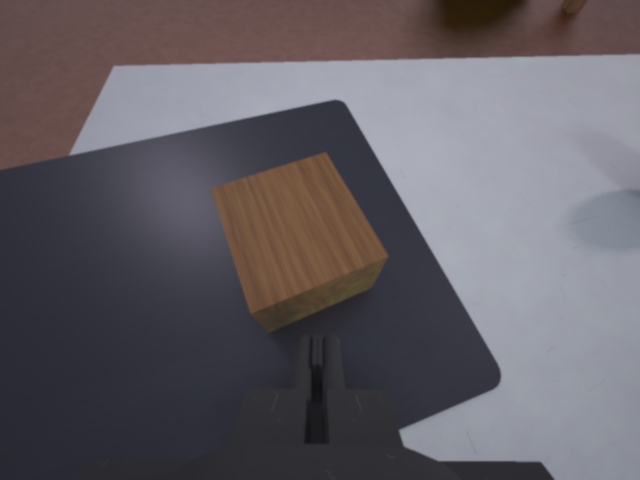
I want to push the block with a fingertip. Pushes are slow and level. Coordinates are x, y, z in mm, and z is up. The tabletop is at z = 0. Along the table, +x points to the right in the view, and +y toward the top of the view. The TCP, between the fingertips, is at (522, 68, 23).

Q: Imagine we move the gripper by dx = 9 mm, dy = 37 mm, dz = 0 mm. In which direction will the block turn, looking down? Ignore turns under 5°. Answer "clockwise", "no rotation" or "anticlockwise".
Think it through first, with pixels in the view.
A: The push goes from (317, 349) to (335, 269).
In the view, it goes mostly up.
The center of mass is at (297, 241).
The push's line passes right of the center of mass.
Pushing up, right of the center of mass, turns it counterclockwise.
Answer: anticlockwise
